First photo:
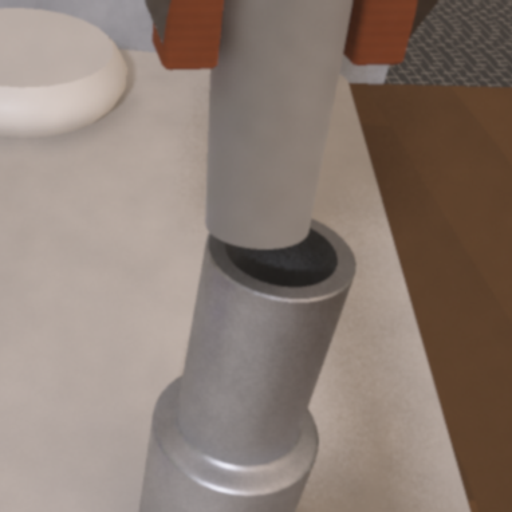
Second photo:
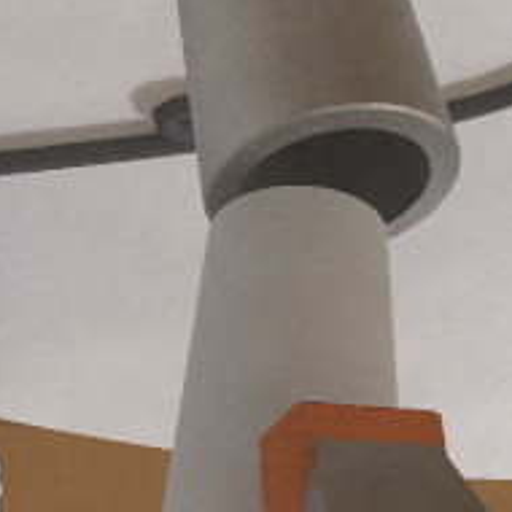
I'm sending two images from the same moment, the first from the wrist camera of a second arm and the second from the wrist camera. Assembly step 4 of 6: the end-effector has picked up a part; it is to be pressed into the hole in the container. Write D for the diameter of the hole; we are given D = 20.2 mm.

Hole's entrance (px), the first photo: (281, 250)
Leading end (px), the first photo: (256, 225)
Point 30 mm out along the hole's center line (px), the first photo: (322, 92)
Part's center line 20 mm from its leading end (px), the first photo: (269, 113)
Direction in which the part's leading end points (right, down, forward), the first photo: [-0.01, 0.83, 0.55]
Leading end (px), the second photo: (297, 238)
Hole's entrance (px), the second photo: (334, 189)
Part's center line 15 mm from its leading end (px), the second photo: (291, 360)
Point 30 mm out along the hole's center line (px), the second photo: (392, 443)
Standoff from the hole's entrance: 3 mm
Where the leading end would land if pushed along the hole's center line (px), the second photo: (292, 212)
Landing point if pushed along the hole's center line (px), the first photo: (253, 241)
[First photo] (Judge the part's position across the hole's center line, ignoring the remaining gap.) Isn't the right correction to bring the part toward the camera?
Yes
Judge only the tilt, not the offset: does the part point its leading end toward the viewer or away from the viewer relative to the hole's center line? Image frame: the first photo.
Toward
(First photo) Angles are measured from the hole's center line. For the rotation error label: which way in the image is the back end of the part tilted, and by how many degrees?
Left, 6°
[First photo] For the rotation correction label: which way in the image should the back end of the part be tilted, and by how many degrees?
Right, 6°
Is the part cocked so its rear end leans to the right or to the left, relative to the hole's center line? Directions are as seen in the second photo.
Left
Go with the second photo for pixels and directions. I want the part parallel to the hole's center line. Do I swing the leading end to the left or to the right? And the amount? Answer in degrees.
Left, 10°
